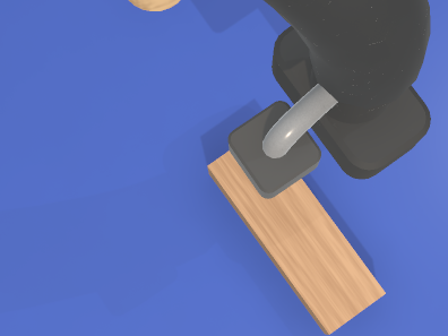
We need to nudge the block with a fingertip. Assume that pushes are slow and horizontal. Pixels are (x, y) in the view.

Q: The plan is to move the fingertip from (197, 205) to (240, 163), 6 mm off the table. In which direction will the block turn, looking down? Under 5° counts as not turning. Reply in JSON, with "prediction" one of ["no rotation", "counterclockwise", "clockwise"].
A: {"prediction": "clockwise"}
